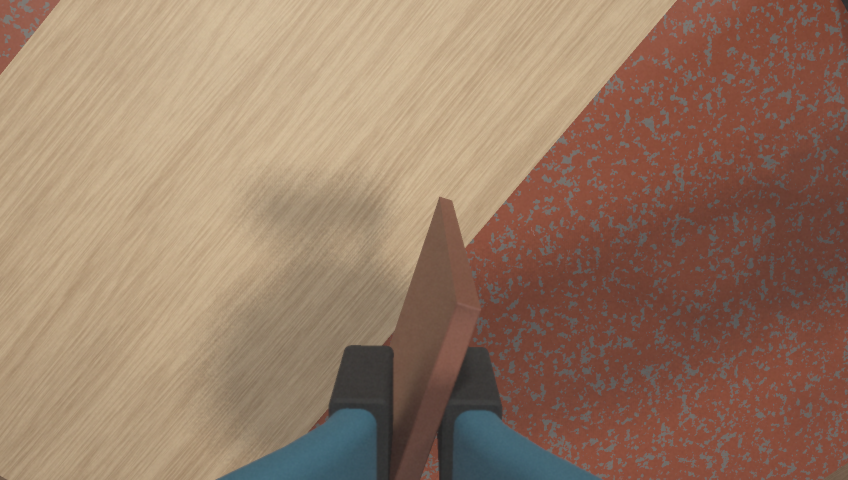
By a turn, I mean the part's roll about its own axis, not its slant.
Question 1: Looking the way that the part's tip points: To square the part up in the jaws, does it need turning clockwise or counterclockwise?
counterclockwise
